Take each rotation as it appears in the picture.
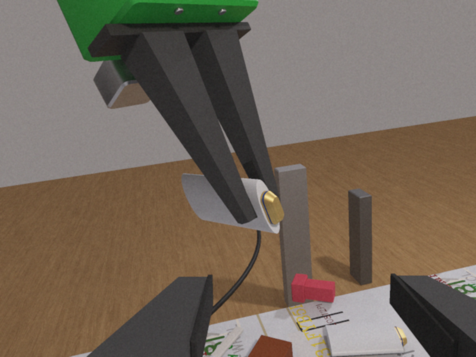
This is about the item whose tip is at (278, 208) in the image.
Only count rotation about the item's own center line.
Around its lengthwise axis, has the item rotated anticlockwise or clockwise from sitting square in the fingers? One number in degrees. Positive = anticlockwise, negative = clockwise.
+19.2
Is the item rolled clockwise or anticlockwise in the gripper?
Anticlockwise
